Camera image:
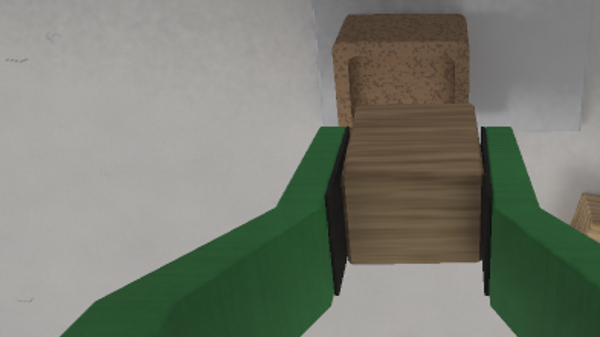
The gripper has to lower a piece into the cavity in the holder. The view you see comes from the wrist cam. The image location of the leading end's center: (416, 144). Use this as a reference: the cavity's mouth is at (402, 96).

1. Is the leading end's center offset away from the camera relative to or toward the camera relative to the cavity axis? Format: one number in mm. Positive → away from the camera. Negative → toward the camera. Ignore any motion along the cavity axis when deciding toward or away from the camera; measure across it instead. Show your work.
Leading end at (416, 144), cavity at (402, 96)
Gap along the axis ≈ 33.9 mm
Pushed straight in, it lands at (420, 84)
Its miss has a component of 14.5 px toward the camera
Scale that way ≈ 3.78 px/mm
Offset = 14.5 / 3.78 = 3.8 mm
Answer: -3.8

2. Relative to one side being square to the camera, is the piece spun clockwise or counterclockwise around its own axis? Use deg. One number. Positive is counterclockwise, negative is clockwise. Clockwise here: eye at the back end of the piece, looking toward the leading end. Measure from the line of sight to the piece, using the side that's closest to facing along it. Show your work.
Across its leading end, its midline runs from (361, 145) to (470, 143)
Square to the camera, that would run from (361, 142) to (470, 146)
So it's rolled about 3° counterclockwise
Answer: 3

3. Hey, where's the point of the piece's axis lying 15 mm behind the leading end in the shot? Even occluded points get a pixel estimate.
(415, 180)

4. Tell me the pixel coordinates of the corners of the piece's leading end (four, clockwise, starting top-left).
(358, 106), (471, 104), (470, 180), (364, 182)

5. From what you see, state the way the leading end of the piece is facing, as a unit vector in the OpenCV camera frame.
[-0.03, -0.51, 0.86]

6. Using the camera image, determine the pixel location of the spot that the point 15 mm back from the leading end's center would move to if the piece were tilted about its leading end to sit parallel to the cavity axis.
(413, 180)
